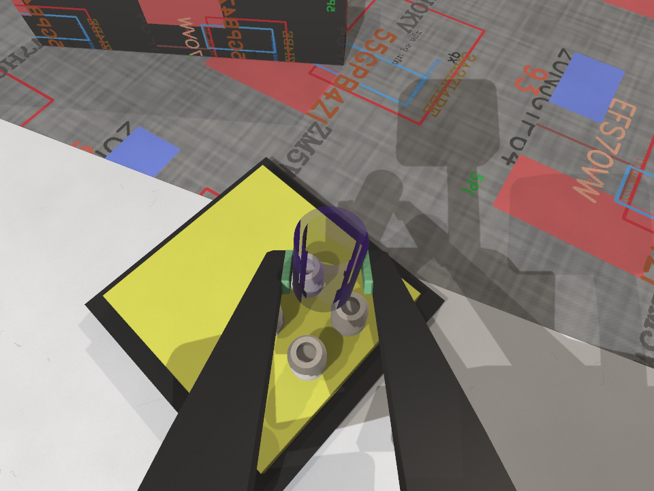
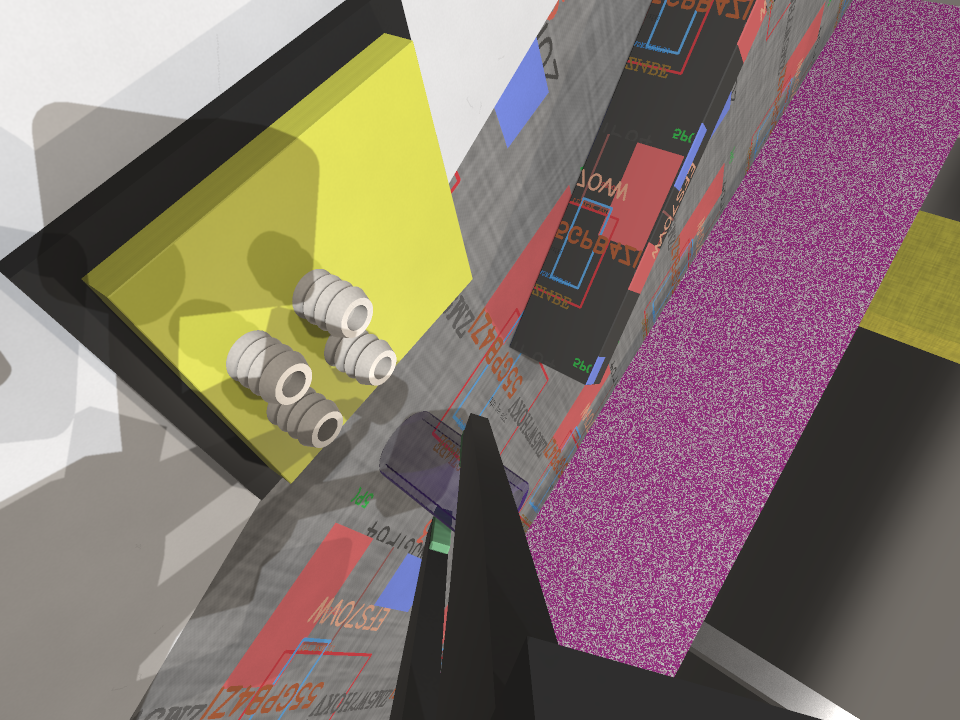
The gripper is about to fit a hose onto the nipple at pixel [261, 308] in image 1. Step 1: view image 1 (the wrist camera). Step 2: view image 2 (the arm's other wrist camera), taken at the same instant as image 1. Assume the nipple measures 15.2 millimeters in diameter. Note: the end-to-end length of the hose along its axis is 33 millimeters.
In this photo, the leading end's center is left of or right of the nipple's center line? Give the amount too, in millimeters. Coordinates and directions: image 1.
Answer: 23.6 mm right
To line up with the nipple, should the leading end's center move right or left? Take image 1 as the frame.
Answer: Left
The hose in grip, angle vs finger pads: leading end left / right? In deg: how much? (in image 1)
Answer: 4.7 degrees left
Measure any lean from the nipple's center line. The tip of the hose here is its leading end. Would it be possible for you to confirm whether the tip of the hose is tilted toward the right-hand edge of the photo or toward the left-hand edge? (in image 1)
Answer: It is tilted toward the left-hand edge.
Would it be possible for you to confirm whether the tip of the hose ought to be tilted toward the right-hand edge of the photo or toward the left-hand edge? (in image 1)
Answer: It ought to be tilted toward the right-hand edge.
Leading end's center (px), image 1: x=322, y=283
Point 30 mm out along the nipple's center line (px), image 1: x=248, y=280
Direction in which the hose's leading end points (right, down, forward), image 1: [-0.08, 0.44, 0.89]
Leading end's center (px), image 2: x=406, y=443
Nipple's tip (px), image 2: x=357, y=318
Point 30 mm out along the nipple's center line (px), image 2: x=442, y=364
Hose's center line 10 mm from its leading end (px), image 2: x=434, y=464
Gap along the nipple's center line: 27.4 mm
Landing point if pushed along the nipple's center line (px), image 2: x=334, y=397
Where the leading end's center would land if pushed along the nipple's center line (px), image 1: x=323, y=308
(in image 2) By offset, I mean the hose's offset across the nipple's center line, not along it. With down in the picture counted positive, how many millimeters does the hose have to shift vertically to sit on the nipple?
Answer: -22.1 mm
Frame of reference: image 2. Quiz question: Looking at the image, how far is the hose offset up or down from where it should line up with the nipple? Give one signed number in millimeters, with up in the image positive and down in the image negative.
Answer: -22.1 mm
